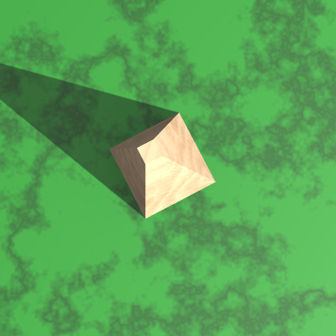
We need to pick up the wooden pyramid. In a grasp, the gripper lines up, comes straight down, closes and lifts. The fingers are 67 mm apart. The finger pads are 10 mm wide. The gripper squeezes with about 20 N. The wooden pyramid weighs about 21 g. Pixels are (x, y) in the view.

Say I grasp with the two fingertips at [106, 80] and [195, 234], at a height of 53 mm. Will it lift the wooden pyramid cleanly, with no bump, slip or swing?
Yes
